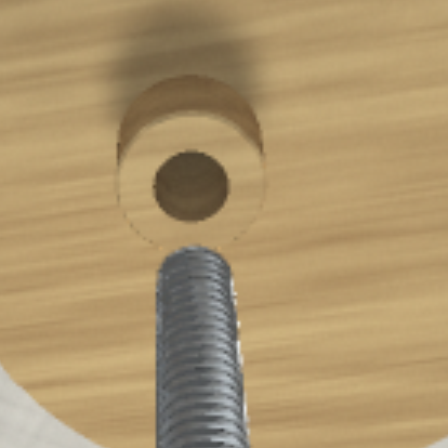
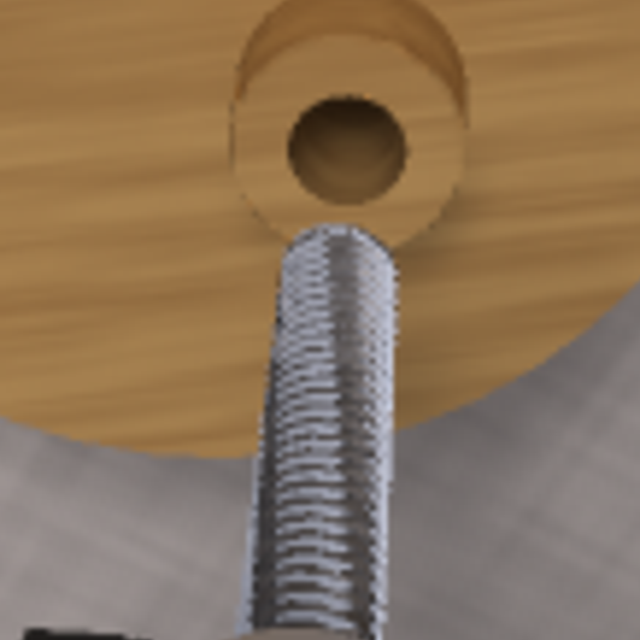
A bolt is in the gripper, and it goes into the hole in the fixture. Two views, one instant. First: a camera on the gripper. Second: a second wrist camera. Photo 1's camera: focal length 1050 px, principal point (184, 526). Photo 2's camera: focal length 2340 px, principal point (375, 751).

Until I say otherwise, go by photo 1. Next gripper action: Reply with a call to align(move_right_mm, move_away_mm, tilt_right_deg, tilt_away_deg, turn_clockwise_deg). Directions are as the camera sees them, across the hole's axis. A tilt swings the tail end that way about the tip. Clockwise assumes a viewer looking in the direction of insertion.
align(0.0, -0.3, 0, 0, 0)
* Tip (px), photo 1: (194, 278)
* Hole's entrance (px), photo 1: (191, 187)
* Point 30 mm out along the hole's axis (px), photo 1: (196, 338)
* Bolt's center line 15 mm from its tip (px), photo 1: (198, 364)
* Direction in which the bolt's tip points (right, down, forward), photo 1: [-0.02, -0.70, 0.72]
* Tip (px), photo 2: (339, 272)
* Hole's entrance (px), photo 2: (347, 151)
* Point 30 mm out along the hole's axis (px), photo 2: (333, 362)
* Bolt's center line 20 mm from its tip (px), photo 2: (325, 434)
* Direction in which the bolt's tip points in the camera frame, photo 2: [0.03, -0.65, 0.76]
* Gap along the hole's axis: 18.8 mm
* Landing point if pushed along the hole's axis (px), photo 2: (347, 147)
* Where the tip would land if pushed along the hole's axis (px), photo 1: (191, 190)
